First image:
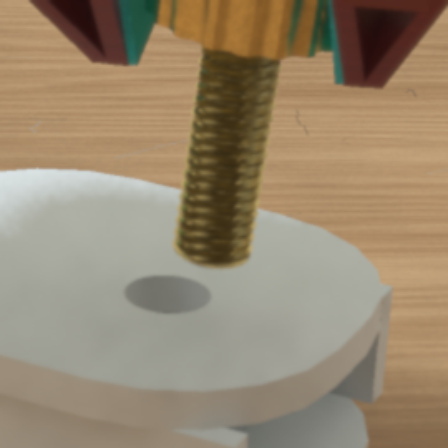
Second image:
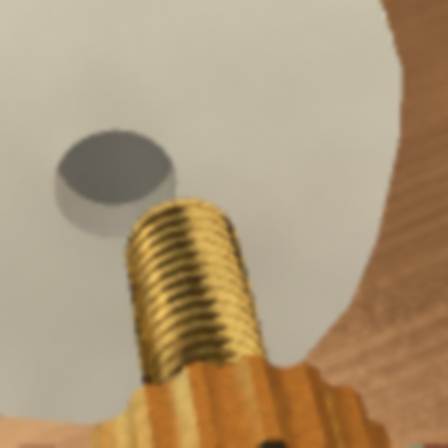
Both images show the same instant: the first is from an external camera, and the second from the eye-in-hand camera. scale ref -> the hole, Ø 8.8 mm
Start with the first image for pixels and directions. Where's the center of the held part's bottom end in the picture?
[211, 252]
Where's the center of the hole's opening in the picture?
[167, 294]
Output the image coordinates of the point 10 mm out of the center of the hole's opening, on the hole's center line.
[172, 202]
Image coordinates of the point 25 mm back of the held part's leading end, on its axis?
[247, 13]
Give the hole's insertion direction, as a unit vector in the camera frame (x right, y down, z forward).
[-0.07, 0.86, 0.51]
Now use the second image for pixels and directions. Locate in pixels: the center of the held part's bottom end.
[181, 245]
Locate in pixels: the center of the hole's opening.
[115, 184]
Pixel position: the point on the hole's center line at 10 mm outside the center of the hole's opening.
[114, 270]
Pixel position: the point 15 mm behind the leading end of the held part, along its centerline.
[209, 390]
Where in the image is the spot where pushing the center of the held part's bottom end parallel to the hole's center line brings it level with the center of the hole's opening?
[178, 195]
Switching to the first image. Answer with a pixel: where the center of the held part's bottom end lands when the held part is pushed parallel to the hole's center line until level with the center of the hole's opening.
[208, 306]
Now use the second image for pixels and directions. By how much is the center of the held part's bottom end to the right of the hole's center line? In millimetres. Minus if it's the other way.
5
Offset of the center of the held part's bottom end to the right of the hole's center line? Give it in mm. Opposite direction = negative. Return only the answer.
5
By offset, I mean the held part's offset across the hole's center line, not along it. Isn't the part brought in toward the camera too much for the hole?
No
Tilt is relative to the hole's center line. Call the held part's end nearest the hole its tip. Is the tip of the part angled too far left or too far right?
Too far left
